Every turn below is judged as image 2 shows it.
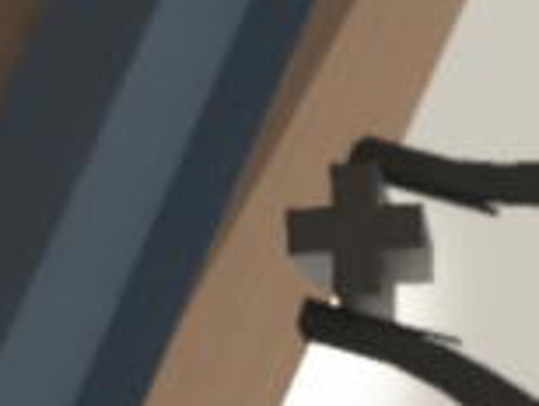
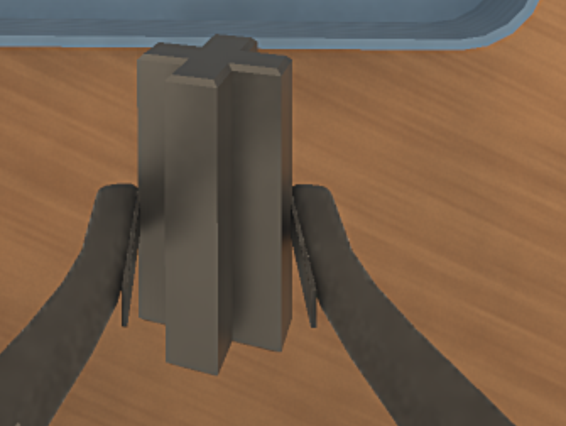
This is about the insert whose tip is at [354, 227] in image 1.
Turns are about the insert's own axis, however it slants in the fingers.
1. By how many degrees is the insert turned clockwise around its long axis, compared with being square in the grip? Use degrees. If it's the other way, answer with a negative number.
19
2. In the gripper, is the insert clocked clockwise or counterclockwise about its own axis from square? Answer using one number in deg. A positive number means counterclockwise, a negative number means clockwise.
-19
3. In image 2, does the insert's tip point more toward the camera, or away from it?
away
